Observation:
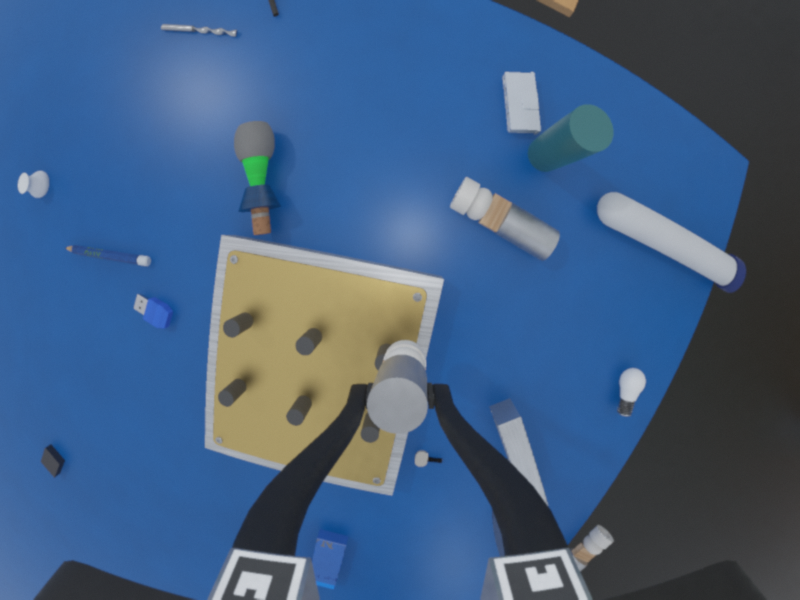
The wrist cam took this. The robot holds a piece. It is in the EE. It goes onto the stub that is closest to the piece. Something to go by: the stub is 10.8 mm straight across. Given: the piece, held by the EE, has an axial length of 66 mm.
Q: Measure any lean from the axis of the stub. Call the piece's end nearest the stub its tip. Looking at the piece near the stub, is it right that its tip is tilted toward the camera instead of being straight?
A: No
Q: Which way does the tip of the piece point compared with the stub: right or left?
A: Right
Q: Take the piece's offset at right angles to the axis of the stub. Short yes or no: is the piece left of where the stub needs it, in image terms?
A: No
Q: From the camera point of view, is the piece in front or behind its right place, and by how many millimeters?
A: In front, 7.1 mm
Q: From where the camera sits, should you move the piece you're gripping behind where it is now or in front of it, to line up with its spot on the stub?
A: Behind
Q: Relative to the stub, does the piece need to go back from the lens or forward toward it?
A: Back from the lens, 7.1 mm.
